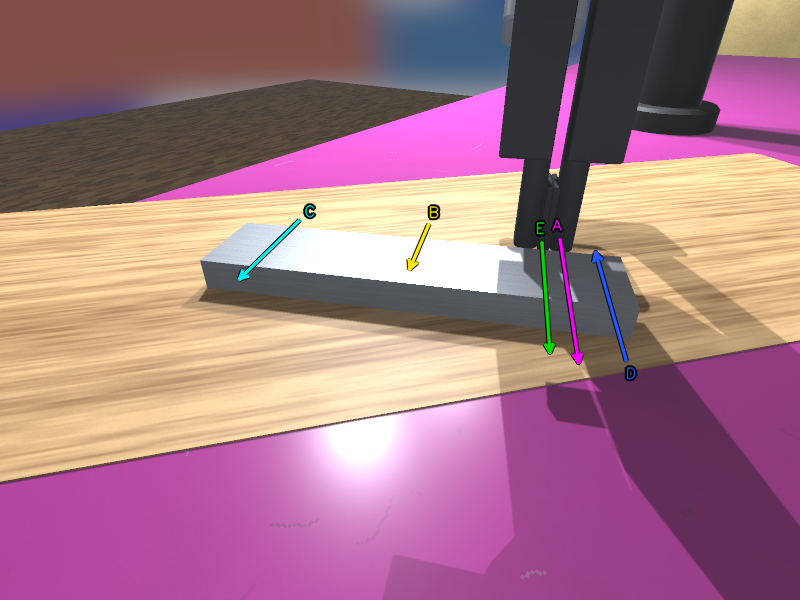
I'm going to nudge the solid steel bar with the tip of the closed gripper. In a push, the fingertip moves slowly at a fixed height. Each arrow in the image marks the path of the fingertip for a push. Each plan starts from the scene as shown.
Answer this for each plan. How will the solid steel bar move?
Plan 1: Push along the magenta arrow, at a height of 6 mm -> It slides, and turns clockwise by about 40° (seen from above).
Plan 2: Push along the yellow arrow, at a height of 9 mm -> It slides along with almost no turn.
